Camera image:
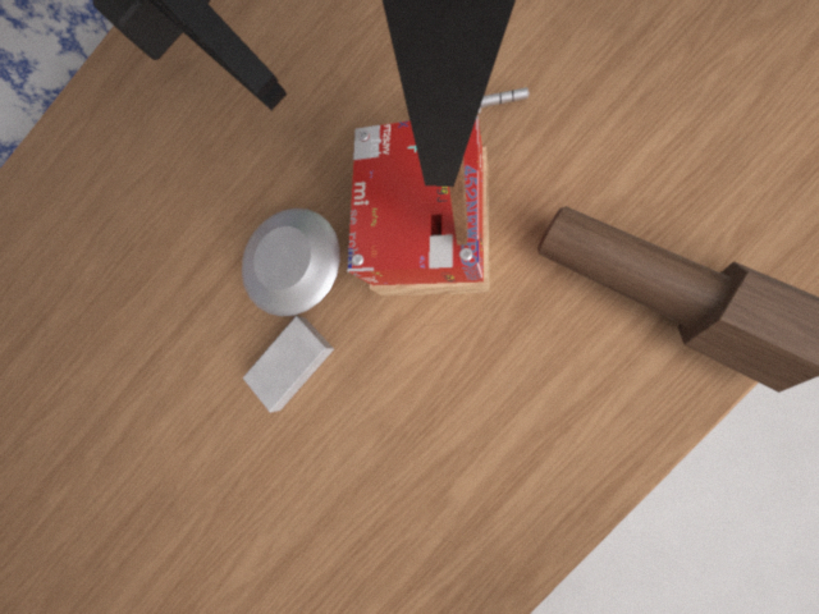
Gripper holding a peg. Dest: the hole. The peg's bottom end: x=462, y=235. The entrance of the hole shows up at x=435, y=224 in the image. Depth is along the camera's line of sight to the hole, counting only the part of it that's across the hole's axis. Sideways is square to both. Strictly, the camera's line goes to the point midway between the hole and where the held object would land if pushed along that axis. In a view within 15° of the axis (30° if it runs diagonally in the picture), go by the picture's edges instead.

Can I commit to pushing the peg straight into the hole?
Not yet. Swing the peg's tail end 6° left and 4° towards the camera, pivoting on its leading end. Shift the peg 9 mm left and 12 mm away from the camera. Then slide it straight in.

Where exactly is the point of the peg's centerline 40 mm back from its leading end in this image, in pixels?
x=457, y=185

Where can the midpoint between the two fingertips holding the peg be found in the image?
x=440, y=157

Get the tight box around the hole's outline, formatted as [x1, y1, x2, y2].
[430, 213, 441, 235]

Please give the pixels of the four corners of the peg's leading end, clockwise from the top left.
x=458, y=226, x=468, y=226, x=467, y=245, x=457, y=245

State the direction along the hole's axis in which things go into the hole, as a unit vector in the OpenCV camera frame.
[0.26, 0.16, 0.95]

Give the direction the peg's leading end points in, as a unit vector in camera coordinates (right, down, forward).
[0.18, 0.26, 0.95]

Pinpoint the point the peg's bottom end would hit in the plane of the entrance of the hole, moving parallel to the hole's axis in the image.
x=463, y=237
